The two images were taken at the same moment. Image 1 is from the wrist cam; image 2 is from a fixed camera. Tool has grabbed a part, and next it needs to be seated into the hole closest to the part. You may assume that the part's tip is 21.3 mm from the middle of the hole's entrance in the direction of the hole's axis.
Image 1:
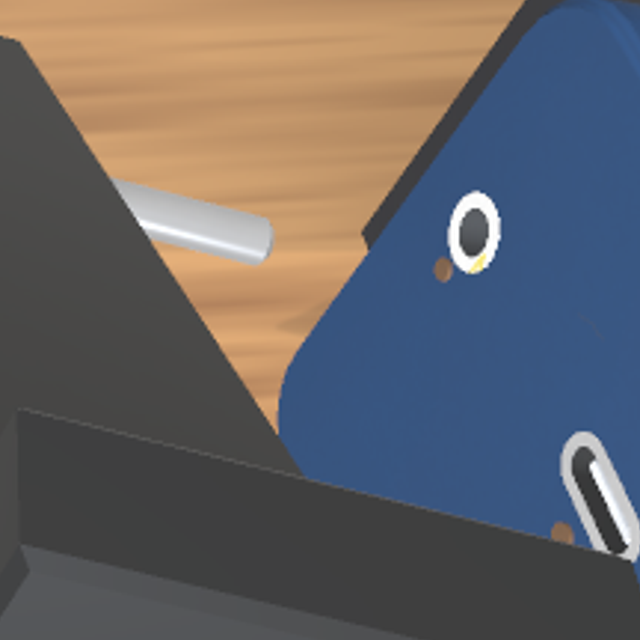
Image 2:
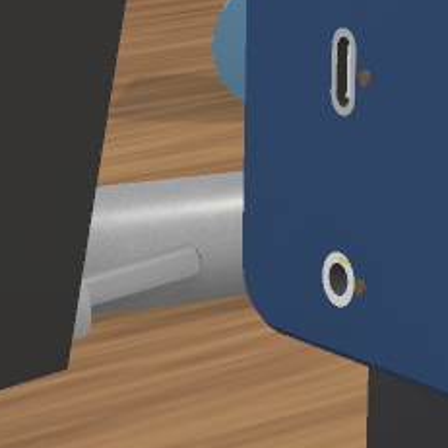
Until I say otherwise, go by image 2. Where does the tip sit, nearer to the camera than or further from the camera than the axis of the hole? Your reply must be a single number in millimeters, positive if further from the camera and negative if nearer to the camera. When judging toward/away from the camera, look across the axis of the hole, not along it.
-1.1
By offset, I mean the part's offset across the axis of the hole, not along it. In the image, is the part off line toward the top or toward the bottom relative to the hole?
Toward the top
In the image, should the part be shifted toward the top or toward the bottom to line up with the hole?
Toward the bottom
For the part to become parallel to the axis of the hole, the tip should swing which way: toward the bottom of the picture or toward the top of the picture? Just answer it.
Down
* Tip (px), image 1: [266, 243]
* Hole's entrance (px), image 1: [473, 232]
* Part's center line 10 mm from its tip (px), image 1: [151, 213]
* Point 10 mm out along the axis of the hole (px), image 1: [370, 217]
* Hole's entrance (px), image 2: [338, 279]
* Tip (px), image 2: [195, 257]
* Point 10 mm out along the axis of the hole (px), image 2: [272, 288]
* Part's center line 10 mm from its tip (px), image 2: [125, 278]
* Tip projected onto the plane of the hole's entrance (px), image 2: [338, 240]
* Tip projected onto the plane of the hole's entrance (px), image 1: [496, 276]
